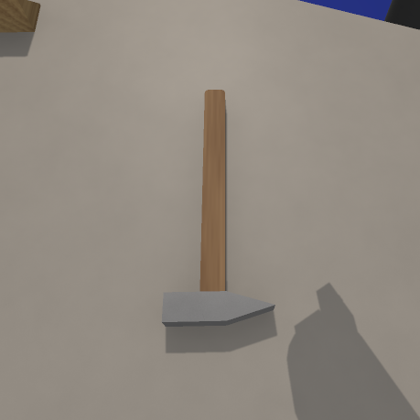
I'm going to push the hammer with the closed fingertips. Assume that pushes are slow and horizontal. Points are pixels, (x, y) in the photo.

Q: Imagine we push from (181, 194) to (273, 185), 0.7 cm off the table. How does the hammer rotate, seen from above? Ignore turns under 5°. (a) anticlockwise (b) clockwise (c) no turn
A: b
